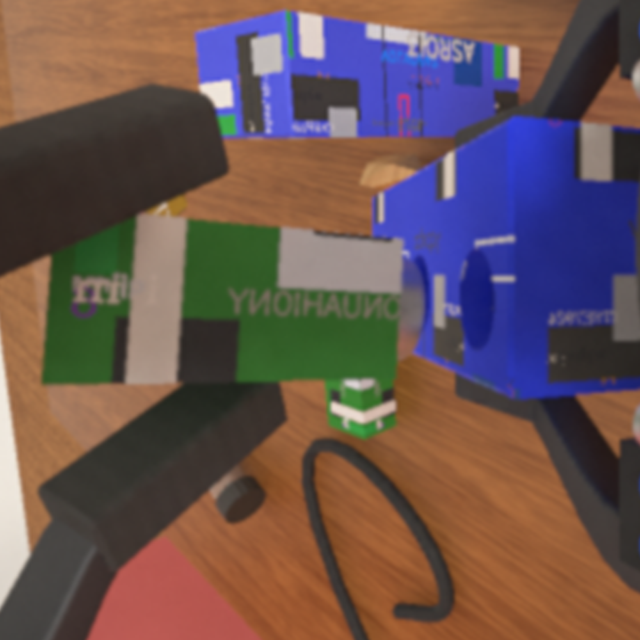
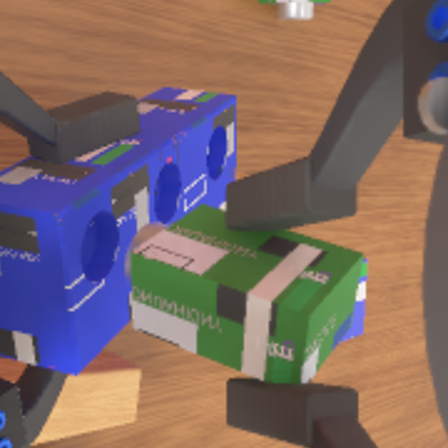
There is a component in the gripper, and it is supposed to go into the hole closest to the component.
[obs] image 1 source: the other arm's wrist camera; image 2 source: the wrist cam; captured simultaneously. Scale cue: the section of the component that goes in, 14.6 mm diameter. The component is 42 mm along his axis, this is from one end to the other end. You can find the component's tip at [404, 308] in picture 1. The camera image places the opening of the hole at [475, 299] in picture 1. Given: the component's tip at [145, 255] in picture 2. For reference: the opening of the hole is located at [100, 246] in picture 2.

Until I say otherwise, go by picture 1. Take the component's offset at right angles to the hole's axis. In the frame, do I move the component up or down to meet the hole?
up

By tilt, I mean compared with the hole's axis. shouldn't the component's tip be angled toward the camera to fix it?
yes

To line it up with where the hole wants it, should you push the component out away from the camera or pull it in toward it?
Push out

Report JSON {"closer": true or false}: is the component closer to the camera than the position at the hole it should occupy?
{"closer": true}

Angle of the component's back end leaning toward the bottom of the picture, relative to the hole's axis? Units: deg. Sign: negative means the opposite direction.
-3

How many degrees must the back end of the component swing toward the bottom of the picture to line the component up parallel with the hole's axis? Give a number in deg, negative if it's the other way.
3
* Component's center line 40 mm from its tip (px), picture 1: [74, 295]
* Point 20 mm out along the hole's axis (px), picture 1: [342, 301]
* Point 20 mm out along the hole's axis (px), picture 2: [187, 263]
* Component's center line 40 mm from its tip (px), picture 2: [324, 318]
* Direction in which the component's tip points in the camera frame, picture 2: [-0.87, -0.31, 0.37]
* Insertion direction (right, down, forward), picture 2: [-0.94, -0.19, 0.28]
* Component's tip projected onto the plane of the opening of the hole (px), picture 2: [95, 246]
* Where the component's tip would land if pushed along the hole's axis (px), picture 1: [479, 306]
